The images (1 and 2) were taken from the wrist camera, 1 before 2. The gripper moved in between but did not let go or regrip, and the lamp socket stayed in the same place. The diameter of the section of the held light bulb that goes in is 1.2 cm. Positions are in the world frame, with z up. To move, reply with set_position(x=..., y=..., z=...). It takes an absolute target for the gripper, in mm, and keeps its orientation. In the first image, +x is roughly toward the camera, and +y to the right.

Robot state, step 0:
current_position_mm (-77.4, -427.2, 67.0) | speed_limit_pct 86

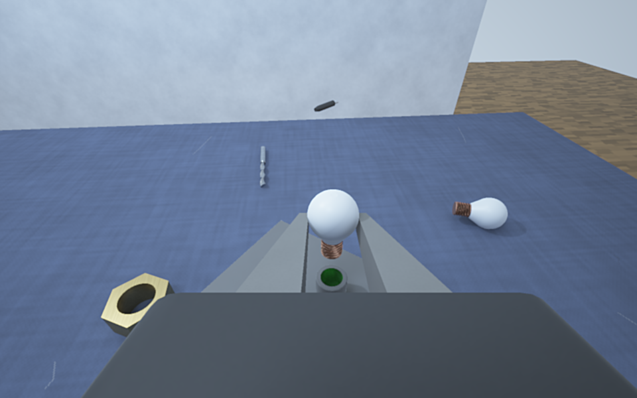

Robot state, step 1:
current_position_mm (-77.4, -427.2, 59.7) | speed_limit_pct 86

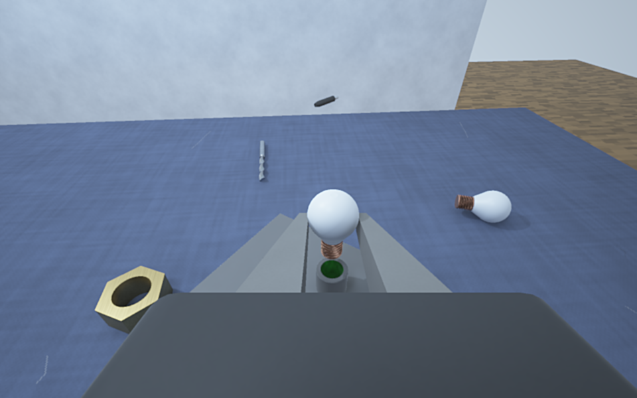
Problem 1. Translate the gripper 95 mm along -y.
set_position(x=-77.4, y=-522.2, z=59.7)
